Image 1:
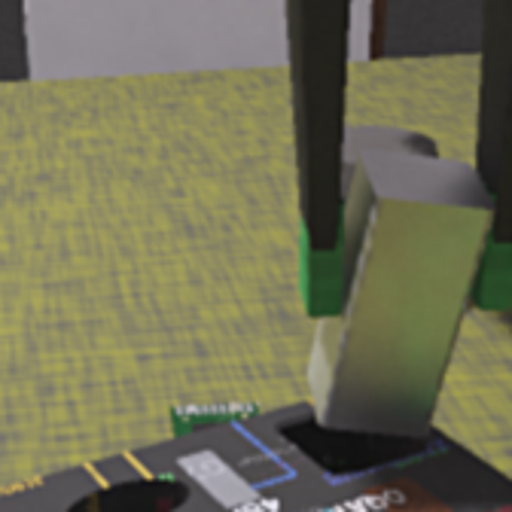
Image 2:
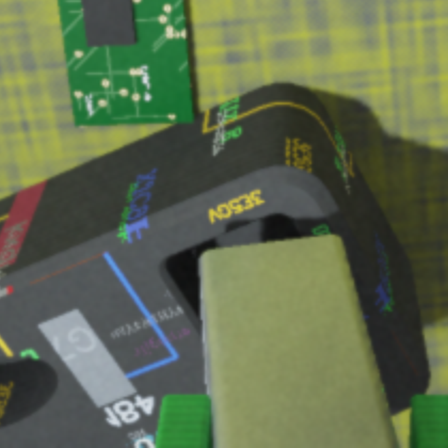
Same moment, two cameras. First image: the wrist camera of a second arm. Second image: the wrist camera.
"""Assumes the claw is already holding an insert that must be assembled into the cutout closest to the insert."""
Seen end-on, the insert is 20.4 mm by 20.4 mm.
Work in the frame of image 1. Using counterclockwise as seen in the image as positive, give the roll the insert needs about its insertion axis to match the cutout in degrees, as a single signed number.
26.0

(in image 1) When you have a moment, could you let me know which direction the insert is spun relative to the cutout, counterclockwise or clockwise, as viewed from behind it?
Clockwise

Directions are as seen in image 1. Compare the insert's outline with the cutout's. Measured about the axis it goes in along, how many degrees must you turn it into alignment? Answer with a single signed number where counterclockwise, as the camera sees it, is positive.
+26.0 degrees

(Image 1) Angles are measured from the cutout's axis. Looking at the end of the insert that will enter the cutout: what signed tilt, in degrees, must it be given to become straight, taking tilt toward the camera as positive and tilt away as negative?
2.4°

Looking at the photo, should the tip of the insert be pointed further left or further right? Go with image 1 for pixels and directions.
It should be pointed further right.

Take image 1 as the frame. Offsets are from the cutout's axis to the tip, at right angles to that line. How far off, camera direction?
4.1 mm too far from the camera.

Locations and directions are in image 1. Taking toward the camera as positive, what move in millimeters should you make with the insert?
4.1 mm

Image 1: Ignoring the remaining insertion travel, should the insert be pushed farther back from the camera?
No.

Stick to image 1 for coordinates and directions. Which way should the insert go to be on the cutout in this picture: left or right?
left

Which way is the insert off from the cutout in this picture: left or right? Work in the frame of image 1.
right

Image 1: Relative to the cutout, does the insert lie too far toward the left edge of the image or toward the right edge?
It lies too far toward the right edge.
